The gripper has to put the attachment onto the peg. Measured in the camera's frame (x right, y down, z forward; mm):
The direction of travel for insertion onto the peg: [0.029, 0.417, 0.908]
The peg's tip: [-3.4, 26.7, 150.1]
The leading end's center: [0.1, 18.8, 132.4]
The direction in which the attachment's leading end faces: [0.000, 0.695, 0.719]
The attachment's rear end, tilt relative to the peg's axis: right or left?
Right

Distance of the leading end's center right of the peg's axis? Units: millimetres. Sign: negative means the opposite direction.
4.0

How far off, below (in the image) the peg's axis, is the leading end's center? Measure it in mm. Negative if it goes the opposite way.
0.2

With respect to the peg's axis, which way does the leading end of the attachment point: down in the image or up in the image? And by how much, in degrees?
Down, 19.4 degrees
